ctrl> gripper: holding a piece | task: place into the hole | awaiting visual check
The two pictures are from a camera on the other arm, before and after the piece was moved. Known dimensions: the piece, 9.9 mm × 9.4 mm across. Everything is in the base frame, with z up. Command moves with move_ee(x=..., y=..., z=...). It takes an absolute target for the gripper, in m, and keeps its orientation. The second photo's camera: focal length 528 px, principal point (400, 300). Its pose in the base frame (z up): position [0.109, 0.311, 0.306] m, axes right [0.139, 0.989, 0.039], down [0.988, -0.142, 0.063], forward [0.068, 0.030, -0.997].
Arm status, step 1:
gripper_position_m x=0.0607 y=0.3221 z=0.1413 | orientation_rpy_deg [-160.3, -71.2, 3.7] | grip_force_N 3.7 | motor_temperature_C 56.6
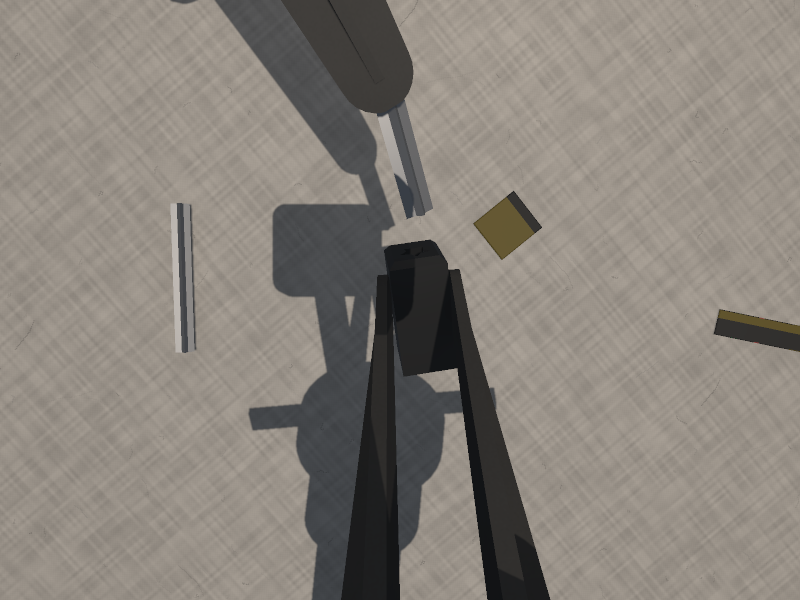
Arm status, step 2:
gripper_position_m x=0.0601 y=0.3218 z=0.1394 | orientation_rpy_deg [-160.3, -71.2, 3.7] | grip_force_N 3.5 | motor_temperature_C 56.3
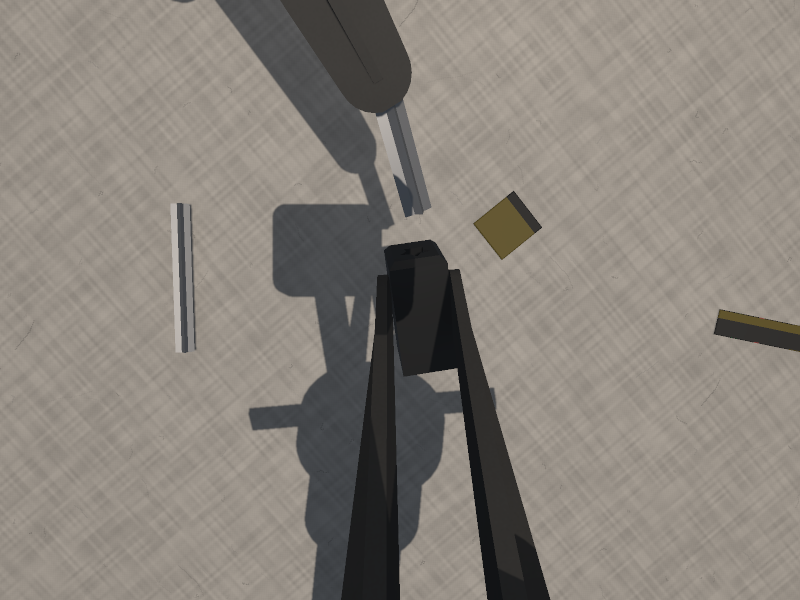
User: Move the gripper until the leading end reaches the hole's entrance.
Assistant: move_ee(x=0.0732, y=0.3192, z=0.1416)
